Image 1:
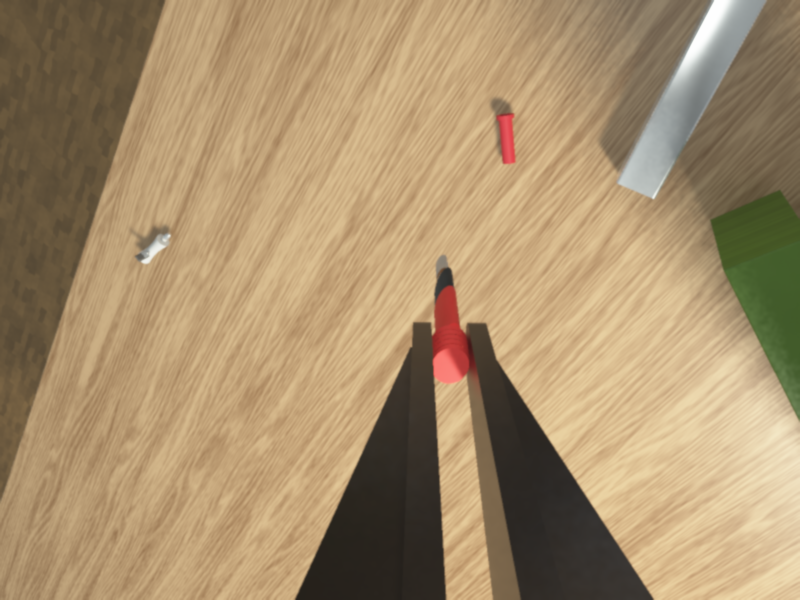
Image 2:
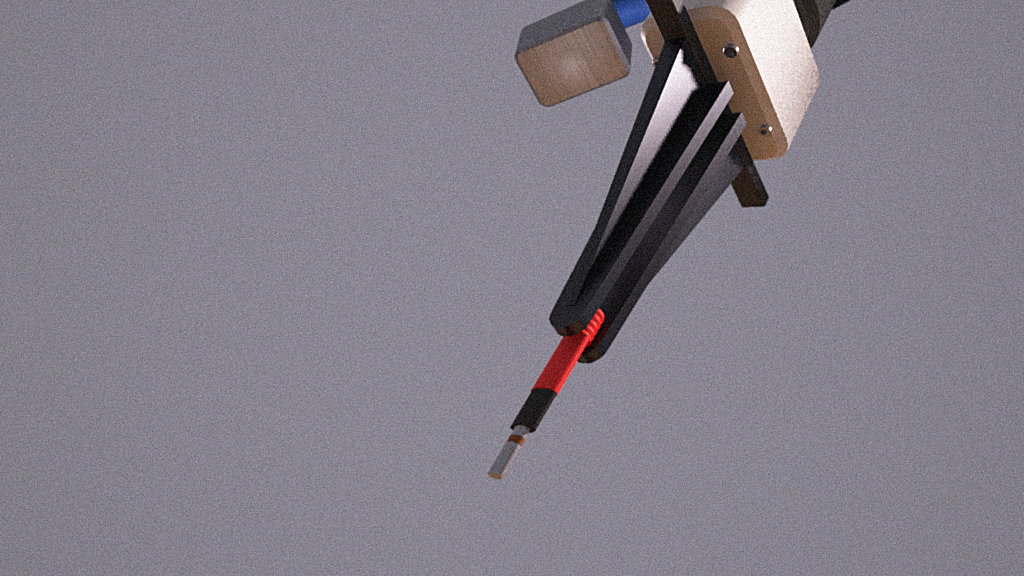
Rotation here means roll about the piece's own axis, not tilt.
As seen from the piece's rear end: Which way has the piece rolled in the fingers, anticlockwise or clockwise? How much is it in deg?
Clockwise, 15 deg
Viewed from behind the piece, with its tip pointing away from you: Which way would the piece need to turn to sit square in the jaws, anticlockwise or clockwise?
Anticlockwise
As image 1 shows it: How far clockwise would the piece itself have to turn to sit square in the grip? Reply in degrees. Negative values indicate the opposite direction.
-15
